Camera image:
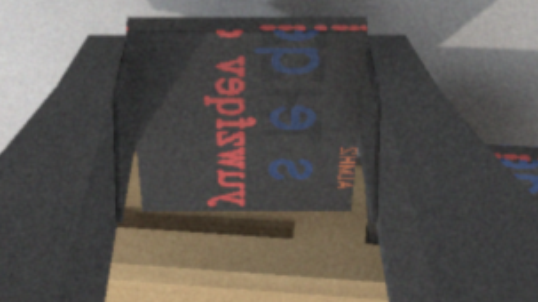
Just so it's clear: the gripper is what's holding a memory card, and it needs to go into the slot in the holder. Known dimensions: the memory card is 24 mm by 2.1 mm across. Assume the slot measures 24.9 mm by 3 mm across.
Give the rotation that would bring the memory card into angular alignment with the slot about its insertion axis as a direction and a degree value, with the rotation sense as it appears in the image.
clockwise 8 deg
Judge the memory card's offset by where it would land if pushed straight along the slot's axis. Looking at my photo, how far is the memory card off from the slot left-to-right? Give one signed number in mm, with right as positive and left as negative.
+6.7 mm
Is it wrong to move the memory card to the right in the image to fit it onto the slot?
Yes
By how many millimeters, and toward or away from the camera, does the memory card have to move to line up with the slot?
4.3 mm away from the camera.
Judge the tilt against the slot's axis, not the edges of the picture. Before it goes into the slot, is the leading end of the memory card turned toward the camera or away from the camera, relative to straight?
toward
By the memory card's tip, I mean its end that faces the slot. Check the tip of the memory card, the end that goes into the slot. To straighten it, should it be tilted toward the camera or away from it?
Away from it
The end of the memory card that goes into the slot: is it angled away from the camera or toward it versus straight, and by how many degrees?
Toward the camera, 2°
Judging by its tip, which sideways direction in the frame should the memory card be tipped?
Right
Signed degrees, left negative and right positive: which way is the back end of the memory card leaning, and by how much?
+6°
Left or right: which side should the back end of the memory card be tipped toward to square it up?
Left
